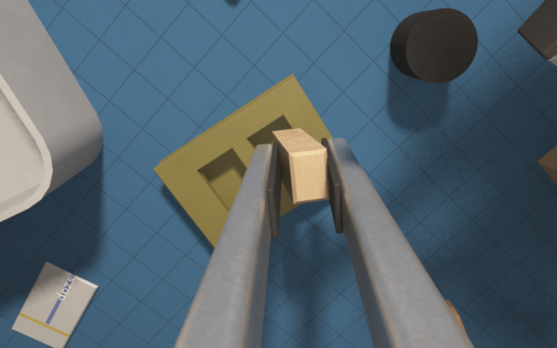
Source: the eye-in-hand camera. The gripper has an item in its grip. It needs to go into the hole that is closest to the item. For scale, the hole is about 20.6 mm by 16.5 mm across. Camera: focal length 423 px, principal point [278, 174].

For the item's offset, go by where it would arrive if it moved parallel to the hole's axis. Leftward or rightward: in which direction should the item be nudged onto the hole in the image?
Leftward

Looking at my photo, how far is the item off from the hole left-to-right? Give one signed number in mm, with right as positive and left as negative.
+2.7 mm

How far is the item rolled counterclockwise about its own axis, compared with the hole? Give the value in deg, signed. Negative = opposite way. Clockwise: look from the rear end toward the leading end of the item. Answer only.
-28

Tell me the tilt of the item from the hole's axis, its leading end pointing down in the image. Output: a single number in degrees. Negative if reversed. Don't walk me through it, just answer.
4

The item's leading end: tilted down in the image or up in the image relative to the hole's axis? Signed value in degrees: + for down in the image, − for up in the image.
4

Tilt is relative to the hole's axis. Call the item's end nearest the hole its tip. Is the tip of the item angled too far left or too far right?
Too far left

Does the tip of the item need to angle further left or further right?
Further right

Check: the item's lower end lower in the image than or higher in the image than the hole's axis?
higher

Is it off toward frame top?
Yes

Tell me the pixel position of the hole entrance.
[279, 148]

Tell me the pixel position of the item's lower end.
[287, 148]

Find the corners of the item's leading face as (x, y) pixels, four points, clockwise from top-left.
[274, 133], [297, 130], [300, 163], [278, 166]

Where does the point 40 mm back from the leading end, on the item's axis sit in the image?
[308, 175]

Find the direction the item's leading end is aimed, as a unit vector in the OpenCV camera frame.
[-0.12, -0.24, 0.96]

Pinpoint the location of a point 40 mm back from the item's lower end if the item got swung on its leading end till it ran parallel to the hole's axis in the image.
[293, 185]

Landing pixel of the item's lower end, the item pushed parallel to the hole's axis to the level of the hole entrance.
[287, 145]

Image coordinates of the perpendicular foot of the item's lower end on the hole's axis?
[280, 152]

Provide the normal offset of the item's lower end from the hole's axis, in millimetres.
3.0 mm
